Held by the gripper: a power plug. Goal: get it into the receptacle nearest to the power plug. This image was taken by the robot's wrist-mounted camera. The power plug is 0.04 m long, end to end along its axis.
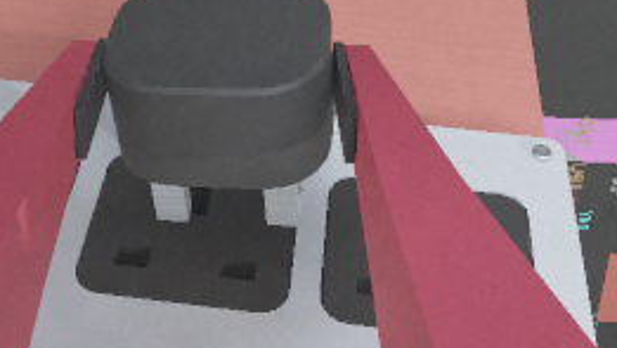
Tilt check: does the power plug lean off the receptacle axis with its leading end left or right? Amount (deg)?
Right, 6 deg
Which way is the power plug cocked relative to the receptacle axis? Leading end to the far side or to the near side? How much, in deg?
Near side, 2 deg
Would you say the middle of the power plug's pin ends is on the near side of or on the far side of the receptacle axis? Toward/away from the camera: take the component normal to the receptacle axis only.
Far side
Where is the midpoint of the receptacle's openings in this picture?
(193, 225)
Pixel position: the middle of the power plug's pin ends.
(235, 181)
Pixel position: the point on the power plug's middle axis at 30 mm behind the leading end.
(222, 71)
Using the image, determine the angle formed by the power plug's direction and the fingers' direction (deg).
75 deg
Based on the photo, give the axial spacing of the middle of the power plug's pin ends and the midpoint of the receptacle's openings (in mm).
11.5 mm
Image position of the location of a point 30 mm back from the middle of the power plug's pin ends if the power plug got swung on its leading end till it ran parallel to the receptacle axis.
(238, 74)
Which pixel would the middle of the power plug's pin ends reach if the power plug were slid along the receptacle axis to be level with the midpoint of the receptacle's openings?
(234, 217)
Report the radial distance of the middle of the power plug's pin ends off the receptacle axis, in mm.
9.0 mm
